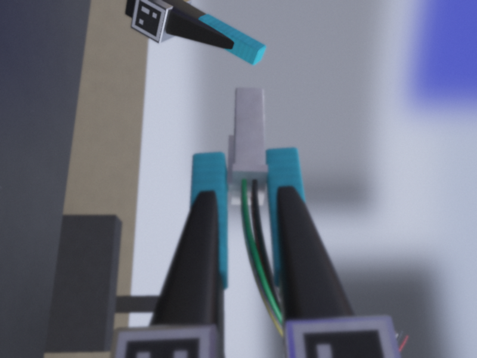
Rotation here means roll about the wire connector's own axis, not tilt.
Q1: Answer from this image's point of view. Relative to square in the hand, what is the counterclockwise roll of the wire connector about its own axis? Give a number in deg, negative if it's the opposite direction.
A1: -6
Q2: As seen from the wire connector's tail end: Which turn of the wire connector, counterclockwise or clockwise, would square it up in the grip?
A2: Counterclockwise
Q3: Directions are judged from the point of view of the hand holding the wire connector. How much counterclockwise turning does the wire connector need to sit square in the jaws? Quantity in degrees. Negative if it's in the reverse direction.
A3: 6
